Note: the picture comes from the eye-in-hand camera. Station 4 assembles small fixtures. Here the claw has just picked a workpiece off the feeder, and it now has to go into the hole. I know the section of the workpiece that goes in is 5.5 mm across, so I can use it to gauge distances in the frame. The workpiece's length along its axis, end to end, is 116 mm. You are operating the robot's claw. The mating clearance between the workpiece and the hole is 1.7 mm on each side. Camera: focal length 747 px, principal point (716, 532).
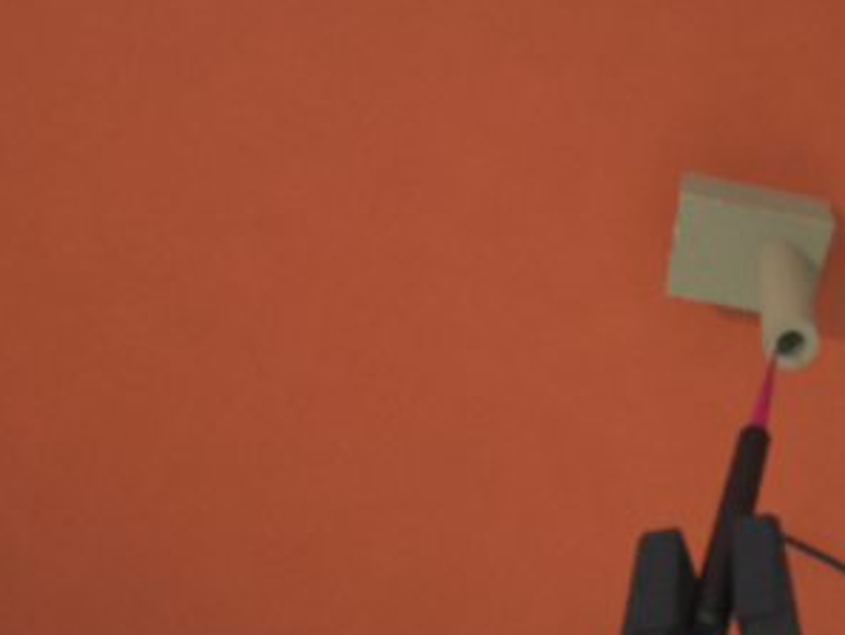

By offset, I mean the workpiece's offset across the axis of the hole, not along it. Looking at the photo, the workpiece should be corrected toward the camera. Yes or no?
No

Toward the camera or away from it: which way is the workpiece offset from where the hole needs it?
Toward

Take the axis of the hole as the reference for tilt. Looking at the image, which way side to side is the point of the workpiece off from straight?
Right

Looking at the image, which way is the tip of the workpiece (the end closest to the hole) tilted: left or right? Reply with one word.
right

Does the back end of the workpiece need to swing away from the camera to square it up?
Yes

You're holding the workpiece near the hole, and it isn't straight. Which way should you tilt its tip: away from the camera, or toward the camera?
toward

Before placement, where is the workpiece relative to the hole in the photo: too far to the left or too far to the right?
It's too far to the left.

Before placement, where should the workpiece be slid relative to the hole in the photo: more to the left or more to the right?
It should be slid more to the right.
